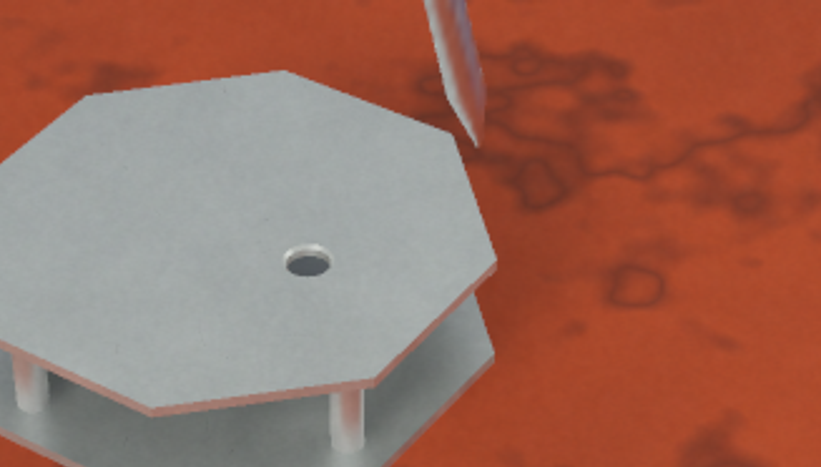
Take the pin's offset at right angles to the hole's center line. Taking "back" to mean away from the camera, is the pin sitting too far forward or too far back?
too far forward

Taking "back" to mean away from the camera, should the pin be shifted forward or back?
back

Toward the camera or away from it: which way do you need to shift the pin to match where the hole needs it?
Away

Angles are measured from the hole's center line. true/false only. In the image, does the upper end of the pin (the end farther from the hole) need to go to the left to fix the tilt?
false

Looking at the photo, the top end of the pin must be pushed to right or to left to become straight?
right

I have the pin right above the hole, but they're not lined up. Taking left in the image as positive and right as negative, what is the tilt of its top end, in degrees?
13°

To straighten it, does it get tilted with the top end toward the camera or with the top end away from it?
Top toward

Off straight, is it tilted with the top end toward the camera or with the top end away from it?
Top away

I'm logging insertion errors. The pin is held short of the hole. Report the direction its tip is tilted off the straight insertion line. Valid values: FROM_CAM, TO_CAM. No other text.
TO_CAM

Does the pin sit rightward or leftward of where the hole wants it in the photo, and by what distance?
Rightward, 24.9 mm
